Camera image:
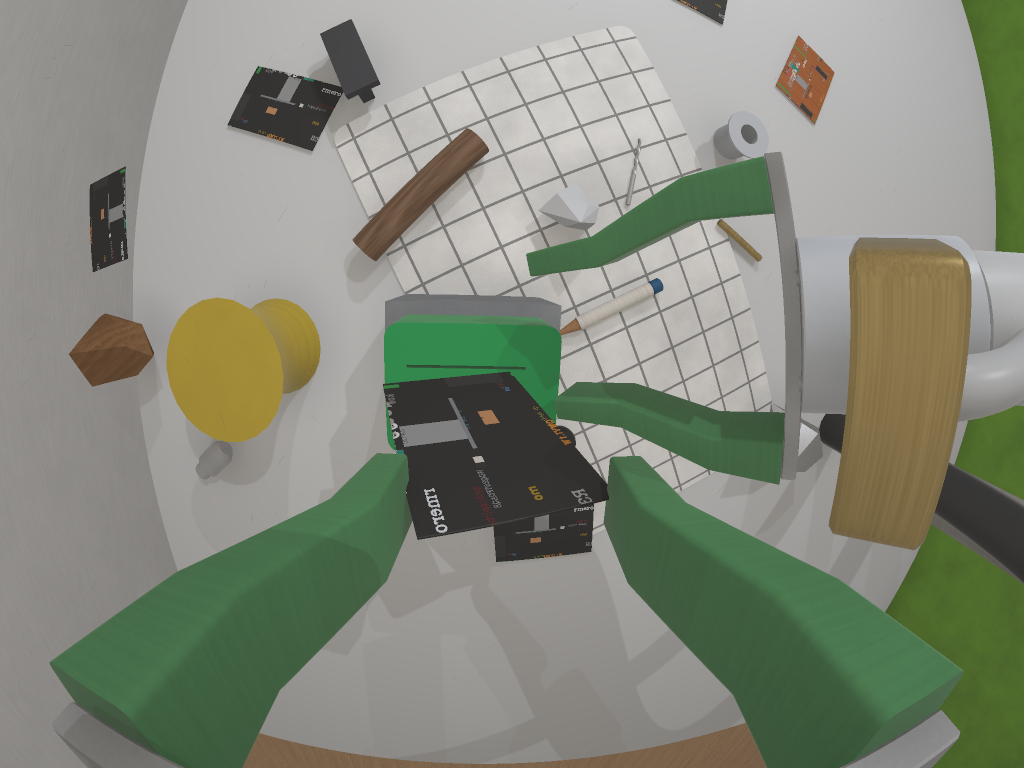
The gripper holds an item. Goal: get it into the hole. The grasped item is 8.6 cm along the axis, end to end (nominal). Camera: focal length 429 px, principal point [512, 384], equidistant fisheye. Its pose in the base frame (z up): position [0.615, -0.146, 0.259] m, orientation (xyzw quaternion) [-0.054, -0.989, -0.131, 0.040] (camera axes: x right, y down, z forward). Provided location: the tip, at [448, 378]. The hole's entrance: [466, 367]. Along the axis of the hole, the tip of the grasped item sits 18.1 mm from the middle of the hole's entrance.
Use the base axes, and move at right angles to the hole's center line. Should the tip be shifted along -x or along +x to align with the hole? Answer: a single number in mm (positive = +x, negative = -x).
-7.2

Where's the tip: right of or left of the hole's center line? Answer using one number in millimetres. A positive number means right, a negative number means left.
-7.2

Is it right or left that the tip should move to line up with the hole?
Right

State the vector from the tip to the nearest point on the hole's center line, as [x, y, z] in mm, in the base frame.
[-7.2, 0.2, 0.0]

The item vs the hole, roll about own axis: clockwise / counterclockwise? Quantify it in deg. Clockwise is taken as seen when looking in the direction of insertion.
2° counterclockwise

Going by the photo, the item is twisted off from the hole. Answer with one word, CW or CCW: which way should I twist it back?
CW

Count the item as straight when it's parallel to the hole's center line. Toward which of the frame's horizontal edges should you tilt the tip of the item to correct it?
Toward the bottom edge

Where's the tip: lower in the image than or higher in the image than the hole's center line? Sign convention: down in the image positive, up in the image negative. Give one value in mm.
+0.5

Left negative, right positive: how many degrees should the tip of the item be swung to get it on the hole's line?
15°

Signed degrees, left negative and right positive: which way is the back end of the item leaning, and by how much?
+15°

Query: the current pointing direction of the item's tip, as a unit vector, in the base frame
[0.24, -0.21, -0.95]
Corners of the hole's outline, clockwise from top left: [408, 364], [523, 366], [523, 369], [408, 367]
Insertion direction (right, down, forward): [-0.09, -0.25, 0.96]
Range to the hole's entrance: 19.4 cm
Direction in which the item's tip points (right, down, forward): [-0.34, -0.42, 0.84]
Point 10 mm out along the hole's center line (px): [465, 372]
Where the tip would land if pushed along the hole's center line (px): [450, 368]
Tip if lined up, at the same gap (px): [465, 376]
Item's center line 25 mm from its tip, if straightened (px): [444, 395]
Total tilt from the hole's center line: 19°
